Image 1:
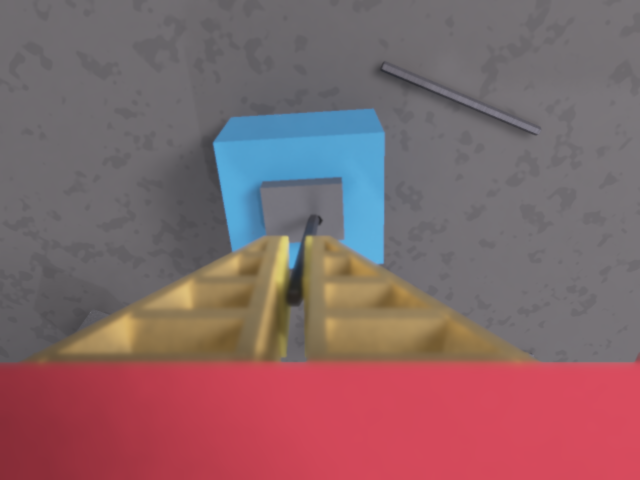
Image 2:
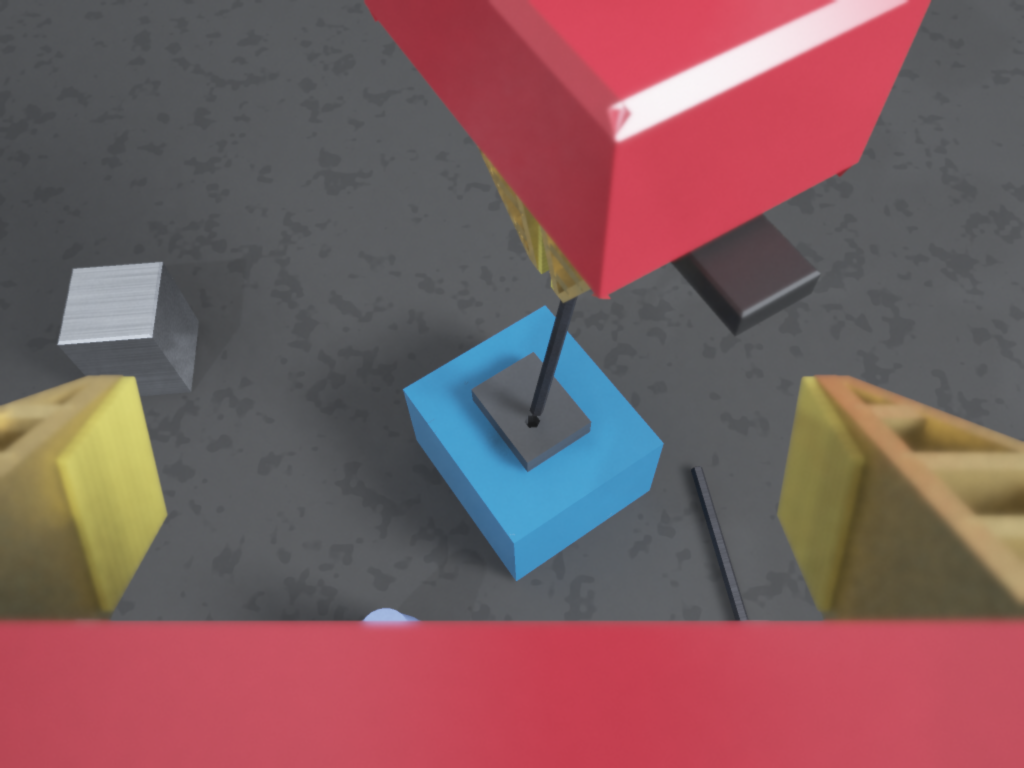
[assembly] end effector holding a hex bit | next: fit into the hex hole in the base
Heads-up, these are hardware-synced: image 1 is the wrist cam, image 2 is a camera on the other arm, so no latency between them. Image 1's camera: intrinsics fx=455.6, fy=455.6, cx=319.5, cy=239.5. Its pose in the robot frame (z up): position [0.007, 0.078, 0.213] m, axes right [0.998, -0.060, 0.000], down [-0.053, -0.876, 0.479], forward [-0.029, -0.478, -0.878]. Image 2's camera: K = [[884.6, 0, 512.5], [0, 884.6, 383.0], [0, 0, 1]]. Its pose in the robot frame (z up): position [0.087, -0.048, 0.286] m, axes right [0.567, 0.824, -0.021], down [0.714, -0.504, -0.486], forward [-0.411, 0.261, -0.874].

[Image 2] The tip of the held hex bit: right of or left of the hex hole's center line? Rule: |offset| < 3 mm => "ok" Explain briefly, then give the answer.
Tip at [536, 411], hex hole at [532, 421]
Gap along the axis ≈ 2.3 mm
Pushed straight in, it lands at [536, 415]
Its miss has a component of 3.8 px right
Scale that way ≈ 3.8 px/mm
Offset = 3.8 / 3.8 = 1.0 mm
Answer: ok
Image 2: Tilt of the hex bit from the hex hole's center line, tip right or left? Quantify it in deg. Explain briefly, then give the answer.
Tip at [536, 411]
30 mm back along its center line: [557, 337]
If it were straight, that would be at [536, 352]
The difference has a component of 21.5 px right
At about 4.29 px/mm, that's 21.5 / 4.29 = 5.0 mm
Its tail end leans asin(5.0 / 30) = 10° that way, so its tip points left
Answer: left, 10°
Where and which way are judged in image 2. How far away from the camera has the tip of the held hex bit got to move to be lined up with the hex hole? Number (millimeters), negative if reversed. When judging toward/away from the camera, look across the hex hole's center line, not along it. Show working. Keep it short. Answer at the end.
Image 2: tip at [536, 411], hex hole at [532, 421]
Image 1: tip at [313, 218], hex hole at [316, 220]
Let g be the gap along the axis, d the offset away from image 2's camera, and s the offset to the right in image 2
s ≈ 1.0 mm
In image 2 it looks 2.6 mm out along the axis: 0.45 g + 0.89 d = 2.6
In image 1 it looks -0.6 mm out along the axis: 0.44 g - 0.46 d - 0.77 s = -0.6
Solving: g = 2.3 mm, d = 1.8 mm
Answer: -1.8
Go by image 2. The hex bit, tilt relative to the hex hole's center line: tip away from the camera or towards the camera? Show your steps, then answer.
If it were straight, the hex bit would be seen about 27° from end-on
It's seen about 37° from end-on
Its tail end leans 37 - 27 = 10° away from the camera, so its tip points towards the camera
Answer: towards
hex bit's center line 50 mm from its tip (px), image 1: [300, 270]
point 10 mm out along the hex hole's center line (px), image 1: [316, 234]
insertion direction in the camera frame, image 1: [0.00, -0.48, 0.88]
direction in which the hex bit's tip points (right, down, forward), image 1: [0.04, -0.27, 0.96]
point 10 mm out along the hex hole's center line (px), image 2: [532, 403]
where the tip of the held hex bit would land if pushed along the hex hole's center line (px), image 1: [313, 215]
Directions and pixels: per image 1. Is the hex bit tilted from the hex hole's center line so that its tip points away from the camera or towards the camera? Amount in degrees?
away, 13°
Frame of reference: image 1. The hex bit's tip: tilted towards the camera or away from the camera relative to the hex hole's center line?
away
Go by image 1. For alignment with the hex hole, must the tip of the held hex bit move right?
yes
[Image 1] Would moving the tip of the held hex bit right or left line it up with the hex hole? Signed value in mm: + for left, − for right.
-1.0
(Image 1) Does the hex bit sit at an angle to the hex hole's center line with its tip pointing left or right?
right
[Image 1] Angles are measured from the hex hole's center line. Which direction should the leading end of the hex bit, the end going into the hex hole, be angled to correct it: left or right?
left
